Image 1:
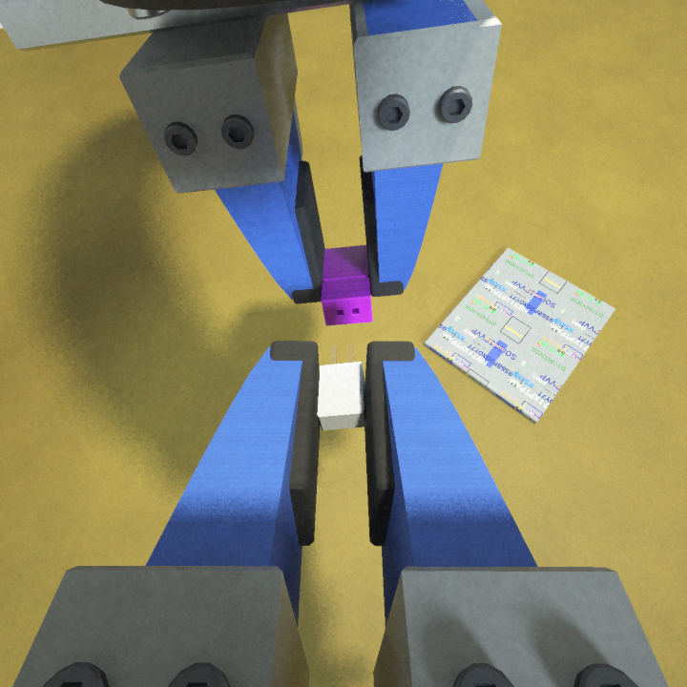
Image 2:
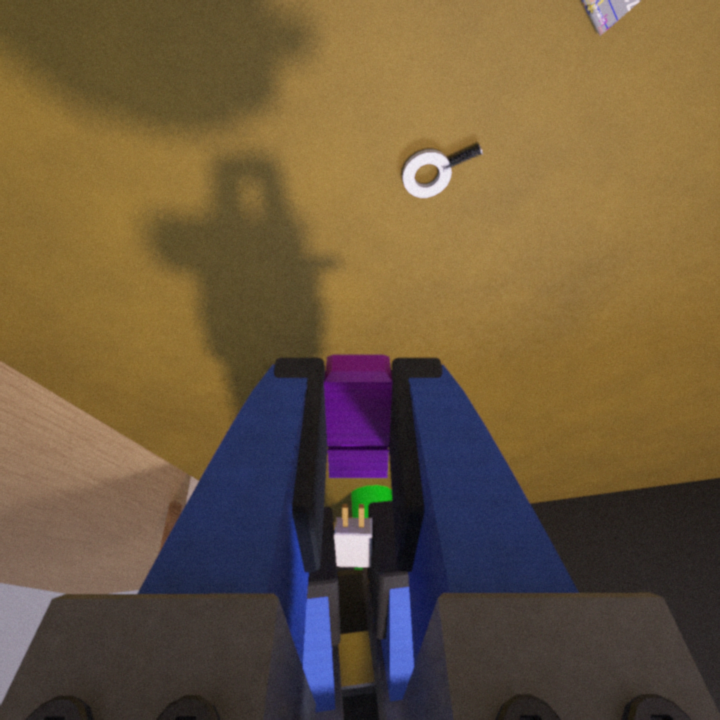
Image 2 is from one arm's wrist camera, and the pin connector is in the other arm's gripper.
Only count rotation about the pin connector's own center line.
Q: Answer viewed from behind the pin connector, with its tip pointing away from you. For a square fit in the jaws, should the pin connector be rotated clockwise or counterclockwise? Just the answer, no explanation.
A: Clockwise
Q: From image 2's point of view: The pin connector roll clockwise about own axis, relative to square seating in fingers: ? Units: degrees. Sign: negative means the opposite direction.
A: 8
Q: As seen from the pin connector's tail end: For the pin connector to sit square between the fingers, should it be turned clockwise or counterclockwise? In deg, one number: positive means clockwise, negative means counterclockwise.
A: 8
